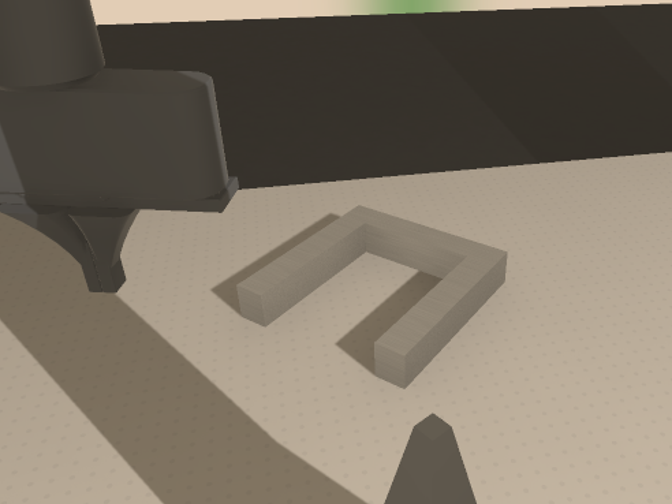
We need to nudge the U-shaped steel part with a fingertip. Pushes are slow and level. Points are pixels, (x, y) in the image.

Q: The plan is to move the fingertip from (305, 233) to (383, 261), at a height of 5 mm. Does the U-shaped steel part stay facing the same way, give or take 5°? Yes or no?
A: No
